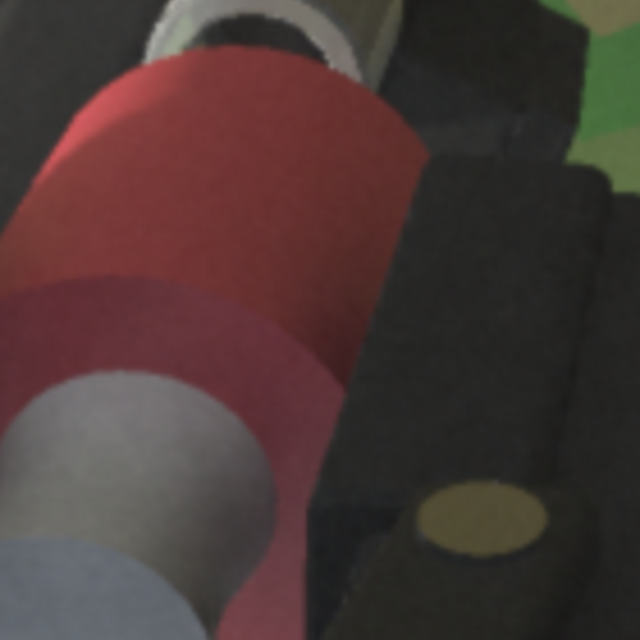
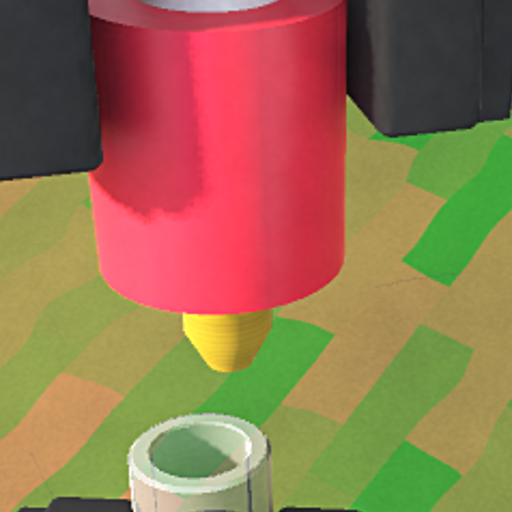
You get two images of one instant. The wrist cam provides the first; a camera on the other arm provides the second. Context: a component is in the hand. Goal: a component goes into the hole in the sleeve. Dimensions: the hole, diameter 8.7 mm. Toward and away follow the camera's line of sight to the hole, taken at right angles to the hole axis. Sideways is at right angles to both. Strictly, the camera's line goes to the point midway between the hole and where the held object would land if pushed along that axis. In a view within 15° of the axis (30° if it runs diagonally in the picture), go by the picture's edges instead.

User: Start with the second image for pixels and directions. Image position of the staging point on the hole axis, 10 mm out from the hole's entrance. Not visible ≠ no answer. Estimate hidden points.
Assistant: (193, 354)

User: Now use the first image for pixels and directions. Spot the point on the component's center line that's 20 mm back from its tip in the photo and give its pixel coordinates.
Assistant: (206, 330)

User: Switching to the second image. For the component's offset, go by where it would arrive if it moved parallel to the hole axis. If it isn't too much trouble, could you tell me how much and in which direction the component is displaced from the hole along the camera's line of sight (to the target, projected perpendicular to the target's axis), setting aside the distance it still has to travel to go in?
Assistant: 2 mm away from the camera

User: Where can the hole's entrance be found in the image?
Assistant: (199, 448)

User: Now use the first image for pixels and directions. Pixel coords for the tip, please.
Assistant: (288, 140)

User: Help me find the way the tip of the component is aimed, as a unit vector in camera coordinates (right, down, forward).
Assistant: [0.01, -0.33, 0.94]

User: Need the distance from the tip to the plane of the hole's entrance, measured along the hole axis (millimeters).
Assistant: 8

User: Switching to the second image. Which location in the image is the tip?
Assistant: (230, 360)

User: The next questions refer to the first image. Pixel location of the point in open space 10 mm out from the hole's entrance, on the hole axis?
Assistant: (216, 169)

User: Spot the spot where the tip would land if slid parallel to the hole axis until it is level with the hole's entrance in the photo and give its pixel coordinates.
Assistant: (317, 74)

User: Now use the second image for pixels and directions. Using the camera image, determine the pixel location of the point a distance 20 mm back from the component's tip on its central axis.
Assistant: (218, 154)

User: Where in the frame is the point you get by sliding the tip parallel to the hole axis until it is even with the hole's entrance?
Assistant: (234, 435)

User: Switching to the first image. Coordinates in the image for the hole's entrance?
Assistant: (255, 86)

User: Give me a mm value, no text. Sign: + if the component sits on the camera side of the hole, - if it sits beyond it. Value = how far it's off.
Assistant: 2

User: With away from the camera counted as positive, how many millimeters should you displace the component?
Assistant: 2 mm

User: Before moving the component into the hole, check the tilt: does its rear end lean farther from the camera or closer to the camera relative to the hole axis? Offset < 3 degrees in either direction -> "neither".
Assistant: neither
